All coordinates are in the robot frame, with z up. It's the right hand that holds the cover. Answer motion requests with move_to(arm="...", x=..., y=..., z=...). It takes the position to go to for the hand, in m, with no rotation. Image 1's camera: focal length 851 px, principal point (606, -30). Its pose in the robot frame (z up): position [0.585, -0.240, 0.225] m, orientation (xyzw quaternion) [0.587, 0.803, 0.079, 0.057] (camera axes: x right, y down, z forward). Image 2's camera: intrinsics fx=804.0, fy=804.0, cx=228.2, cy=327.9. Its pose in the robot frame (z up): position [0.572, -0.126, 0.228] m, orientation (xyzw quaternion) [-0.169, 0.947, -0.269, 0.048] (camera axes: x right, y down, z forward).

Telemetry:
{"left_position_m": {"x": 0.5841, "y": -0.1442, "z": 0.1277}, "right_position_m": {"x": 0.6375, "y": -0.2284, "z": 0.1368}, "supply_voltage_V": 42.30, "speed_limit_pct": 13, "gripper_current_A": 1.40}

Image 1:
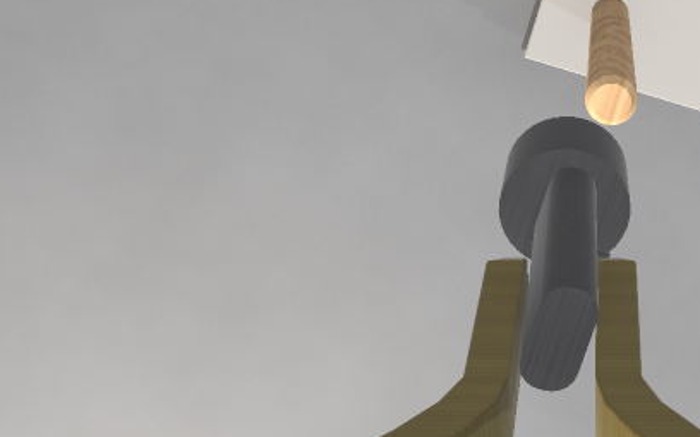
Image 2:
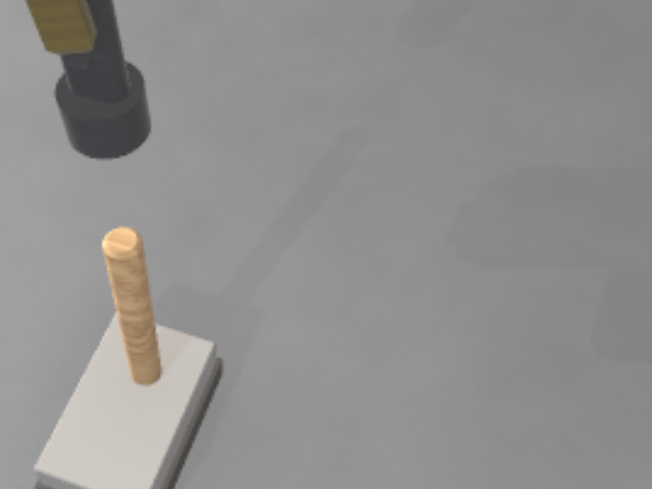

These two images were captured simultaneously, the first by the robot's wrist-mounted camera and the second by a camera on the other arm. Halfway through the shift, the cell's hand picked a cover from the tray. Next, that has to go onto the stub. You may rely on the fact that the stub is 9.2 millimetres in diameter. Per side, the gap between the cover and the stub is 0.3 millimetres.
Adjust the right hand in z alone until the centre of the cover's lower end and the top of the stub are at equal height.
move_to(arm="right", x=0.6375, y=-0.2284, z=0.1089)
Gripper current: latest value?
1.40 A
